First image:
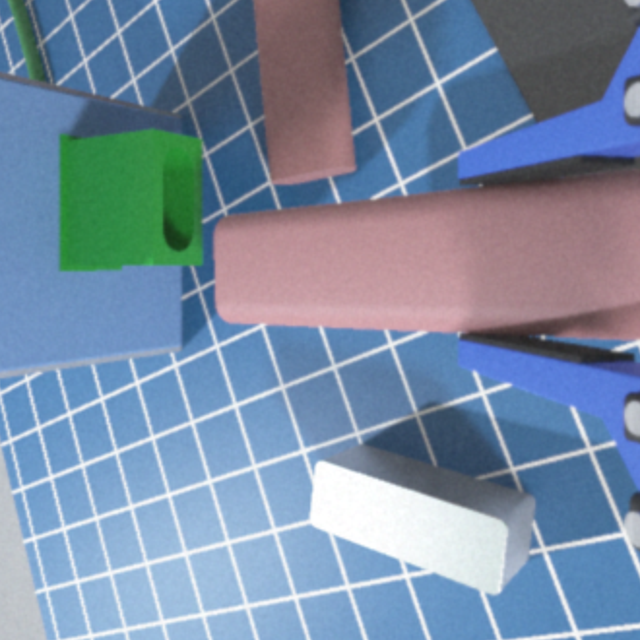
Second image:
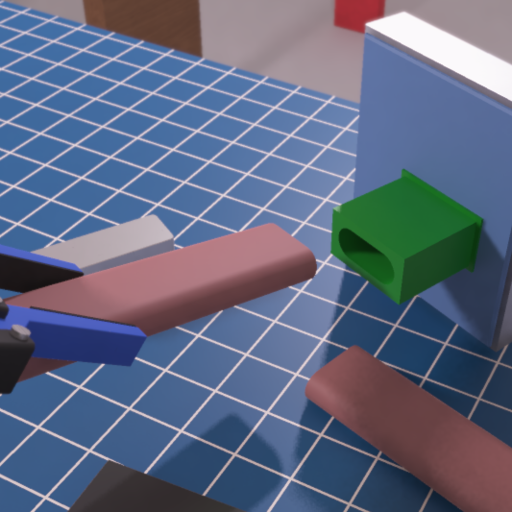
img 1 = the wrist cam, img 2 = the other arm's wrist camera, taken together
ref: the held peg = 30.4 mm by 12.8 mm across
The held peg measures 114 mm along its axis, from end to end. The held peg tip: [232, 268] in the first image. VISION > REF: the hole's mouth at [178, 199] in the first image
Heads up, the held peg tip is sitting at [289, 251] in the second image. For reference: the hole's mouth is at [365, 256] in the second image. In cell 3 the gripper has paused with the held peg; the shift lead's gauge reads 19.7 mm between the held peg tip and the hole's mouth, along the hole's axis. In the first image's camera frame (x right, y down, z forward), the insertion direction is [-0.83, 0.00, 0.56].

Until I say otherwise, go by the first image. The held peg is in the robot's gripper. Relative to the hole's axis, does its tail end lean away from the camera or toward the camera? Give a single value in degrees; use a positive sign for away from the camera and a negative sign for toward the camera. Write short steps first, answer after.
Tip at [232, 268]
50 mm back along its center line: [373, 263]
If it were straight, that would be at [393, 270]
The difference has a component of 16.9 px toward the camera
At about 1.95 px/mm, that's 16.9 / 1.95 = 8.7 mm
Its tail end leans asin(8.7 / 50) = 10° that way, so its tip points away from the camera
So: -10

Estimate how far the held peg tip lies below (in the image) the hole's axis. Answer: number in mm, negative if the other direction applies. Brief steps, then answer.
Tip at [232, 268], hole at [178, 199]
Gap along the axis ≈ 19.7 mm
Pushed straight in, it lands at [180, 268]
Its miss has a component of 68.5 px down in the image
Scale that way ≈ 3.39 px/mm
Offset = 68.5 / 3.39 = 20.2 mm
So: 20.2

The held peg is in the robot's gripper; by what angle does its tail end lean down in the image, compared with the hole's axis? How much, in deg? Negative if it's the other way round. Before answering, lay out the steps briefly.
Tip at [232, 268]
50 mm back along its center line: [373, 263]
If it were straight, that would be at [393, 270]
The difference has a component of 8.5 px up in the image
At about 4.2 px/mm, that's 8.5 / 4.2 = 2.0 mm
Its tail end leans asin(2.0 / 50) = 2° that way, so its tip points down in the image
So: -2
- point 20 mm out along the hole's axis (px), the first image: [231, 196]
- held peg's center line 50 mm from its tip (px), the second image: [175, 287]
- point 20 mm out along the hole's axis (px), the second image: [324, 276]
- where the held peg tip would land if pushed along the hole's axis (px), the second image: [330, 232]
